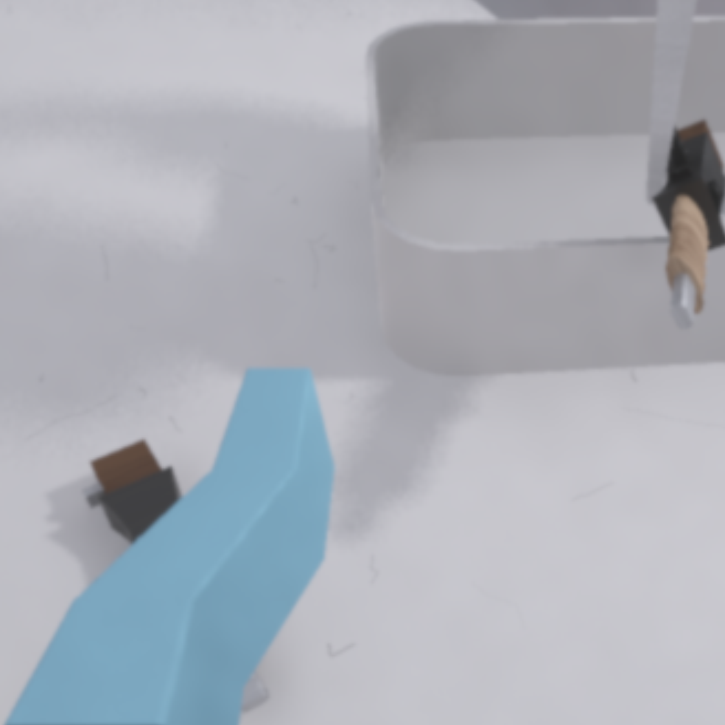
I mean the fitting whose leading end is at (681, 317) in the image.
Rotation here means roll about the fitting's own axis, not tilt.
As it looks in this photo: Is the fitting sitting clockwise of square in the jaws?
no
